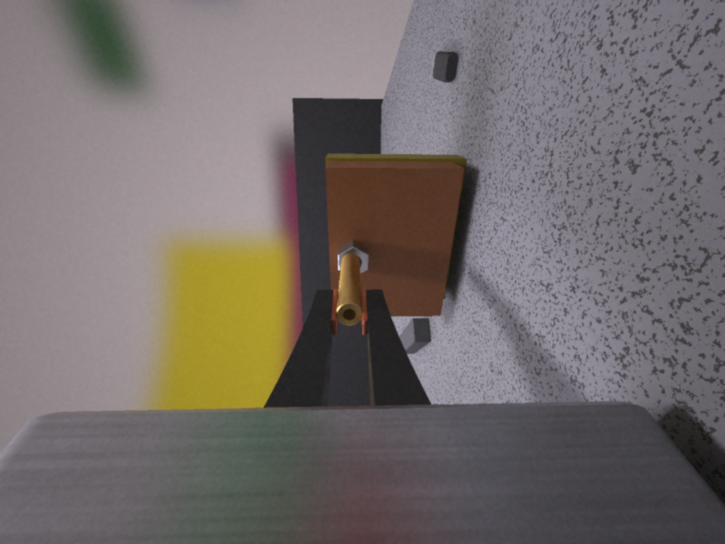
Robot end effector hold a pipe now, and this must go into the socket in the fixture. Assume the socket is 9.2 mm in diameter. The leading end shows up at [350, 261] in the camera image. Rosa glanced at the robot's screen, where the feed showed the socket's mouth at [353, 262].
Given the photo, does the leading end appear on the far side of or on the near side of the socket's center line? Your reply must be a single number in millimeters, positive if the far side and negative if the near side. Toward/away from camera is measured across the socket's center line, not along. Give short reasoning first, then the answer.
Leading end at [350, 261], socket at [353, 262]
Gap along the axis ≈ 6.7 mm
Pushed straight in, it lands at [350, 256]
Its miss has a component of 6.7 px to the near side
Scale that way ≈ 1.77 px/mm
Offset = 6.7 / 1.77 = 3.8 mm
Answer: -3.8
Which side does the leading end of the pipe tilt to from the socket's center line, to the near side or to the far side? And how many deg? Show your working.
If it were straight, the pipe would be seen about 26° from end-on
It's seen about 21° from end-on
Its back end leans 26 - 21 = 5° to the near side, so its leading end points to the far side
Answer: 5° to the far side
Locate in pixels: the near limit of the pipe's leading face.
[350, 253]
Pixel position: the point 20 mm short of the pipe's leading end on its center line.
[350, 278]
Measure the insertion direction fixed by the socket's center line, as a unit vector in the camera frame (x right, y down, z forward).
[-0.03, -0.47, 0.88]
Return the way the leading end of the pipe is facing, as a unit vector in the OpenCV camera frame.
[-0.03, -0.39, 0.92]
